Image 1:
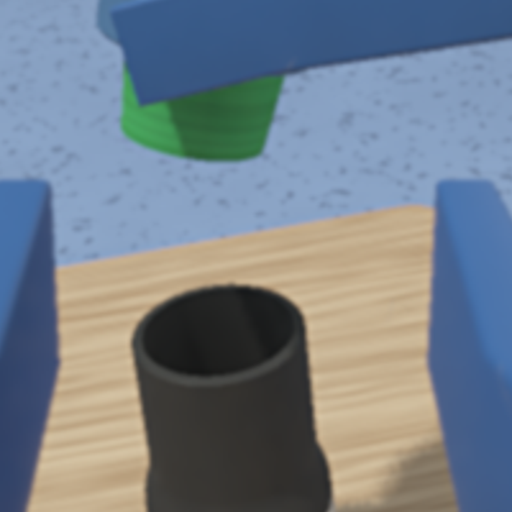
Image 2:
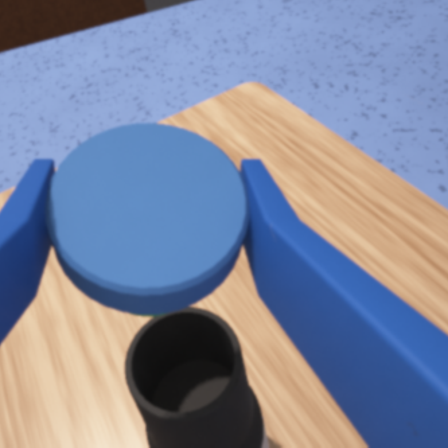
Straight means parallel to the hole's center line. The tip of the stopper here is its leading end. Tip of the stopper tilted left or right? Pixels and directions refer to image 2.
Left
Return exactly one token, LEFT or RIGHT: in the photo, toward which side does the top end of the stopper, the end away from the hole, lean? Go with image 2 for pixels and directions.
RIGHT
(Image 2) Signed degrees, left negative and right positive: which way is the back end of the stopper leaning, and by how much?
+8.8°
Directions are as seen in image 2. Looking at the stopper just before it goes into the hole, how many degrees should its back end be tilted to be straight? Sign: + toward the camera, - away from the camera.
-15.6°
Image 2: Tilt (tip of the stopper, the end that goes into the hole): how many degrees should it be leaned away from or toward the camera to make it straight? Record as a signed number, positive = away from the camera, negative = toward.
-15.6°
